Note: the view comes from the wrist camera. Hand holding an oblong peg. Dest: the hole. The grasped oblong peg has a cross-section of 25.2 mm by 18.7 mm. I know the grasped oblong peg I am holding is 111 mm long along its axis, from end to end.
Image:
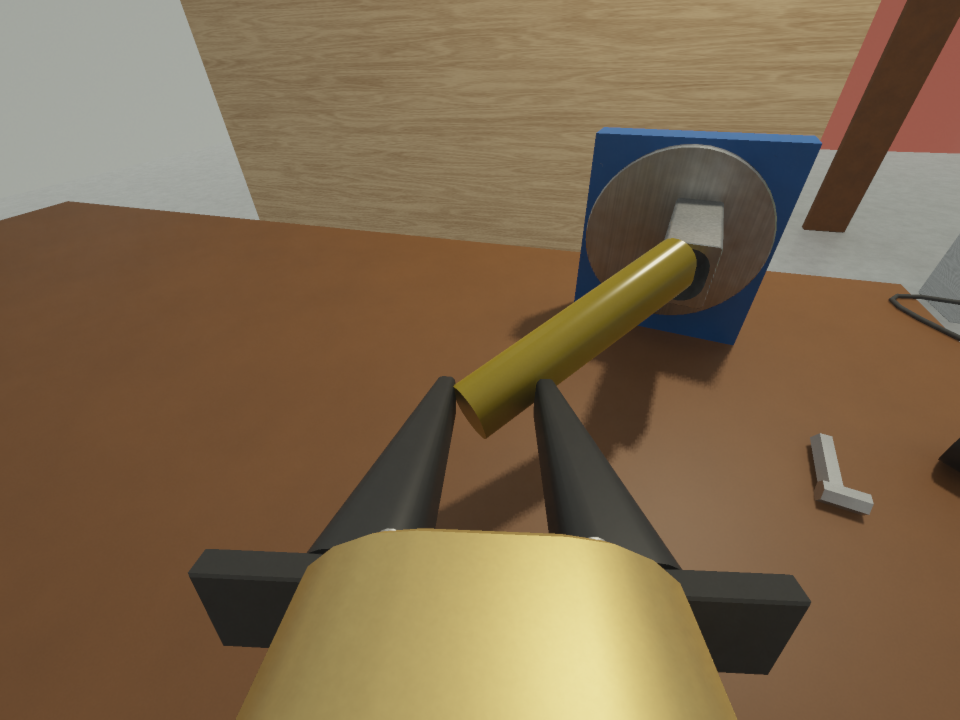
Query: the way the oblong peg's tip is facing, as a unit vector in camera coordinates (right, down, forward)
[0.80, -0.54, 0.26]
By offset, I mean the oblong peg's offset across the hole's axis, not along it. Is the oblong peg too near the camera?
Yes
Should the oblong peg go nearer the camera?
No
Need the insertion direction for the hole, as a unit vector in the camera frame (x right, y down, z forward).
[0.43, -0.57, 0.70]
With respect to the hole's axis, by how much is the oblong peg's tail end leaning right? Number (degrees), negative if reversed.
-31
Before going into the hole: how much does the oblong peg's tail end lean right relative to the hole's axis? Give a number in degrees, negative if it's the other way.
-31
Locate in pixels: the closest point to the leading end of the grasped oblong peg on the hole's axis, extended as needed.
(682, 282)
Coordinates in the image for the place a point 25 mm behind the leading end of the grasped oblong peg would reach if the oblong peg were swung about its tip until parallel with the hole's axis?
(669, 290)
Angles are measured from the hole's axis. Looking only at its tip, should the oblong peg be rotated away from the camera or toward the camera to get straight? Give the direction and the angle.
Away from the camera, 14°
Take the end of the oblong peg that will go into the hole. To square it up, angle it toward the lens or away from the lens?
Away from the lens
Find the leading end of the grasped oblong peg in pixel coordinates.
(675, 264)
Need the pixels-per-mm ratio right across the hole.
2.4
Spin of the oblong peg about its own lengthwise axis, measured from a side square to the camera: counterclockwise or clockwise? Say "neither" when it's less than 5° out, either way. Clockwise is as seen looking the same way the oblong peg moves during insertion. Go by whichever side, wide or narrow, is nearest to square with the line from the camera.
Counterclockwise
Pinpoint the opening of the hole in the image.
(683, 275)
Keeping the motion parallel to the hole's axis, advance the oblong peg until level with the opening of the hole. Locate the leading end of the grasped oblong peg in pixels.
(676, 258)
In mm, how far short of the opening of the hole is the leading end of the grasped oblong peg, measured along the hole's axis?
7.2 mm
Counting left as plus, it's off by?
4.2 mm
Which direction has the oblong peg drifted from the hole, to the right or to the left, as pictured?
It has drifted to the left.
